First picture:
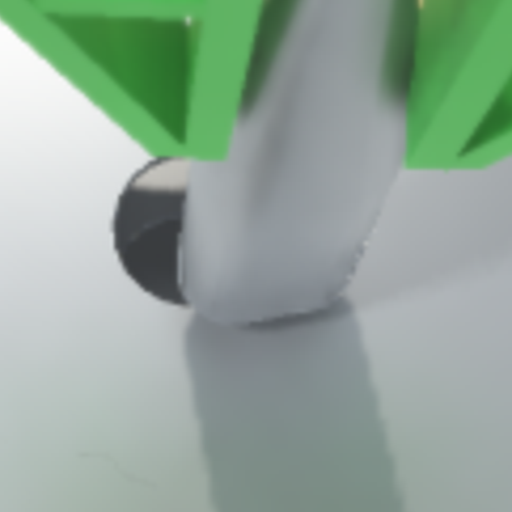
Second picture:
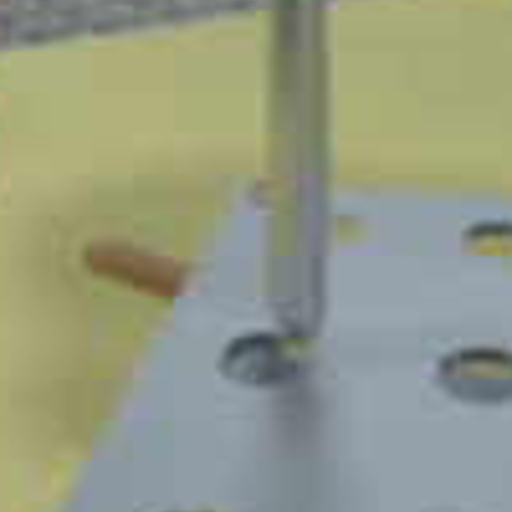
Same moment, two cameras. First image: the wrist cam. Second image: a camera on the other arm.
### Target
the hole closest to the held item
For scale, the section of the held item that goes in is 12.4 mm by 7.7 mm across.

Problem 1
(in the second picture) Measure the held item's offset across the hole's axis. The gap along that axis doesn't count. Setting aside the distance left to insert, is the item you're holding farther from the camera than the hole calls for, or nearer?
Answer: Farther
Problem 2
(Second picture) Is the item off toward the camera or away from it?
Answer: away
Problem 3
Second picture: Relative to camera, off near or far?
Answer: Far
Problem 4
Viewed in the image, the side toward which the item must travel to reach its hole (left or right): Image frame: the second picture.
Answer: Left
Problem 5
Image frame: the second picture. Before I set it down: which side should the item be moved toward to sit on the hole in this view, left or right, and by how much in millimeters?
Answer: Left, 4 millimeters
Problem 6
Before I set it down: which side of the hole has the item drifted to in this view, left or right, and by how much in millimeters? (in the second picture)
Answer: Right, 4 millimeters
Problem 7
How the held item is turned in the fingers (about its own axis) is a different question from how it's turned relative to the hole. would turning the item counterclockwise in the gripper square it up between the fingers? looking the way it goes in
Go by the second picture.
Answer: no
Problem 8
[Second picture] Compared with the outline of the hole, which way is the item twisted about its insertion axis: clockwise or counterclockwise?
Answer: It's twisted counterclockwise.
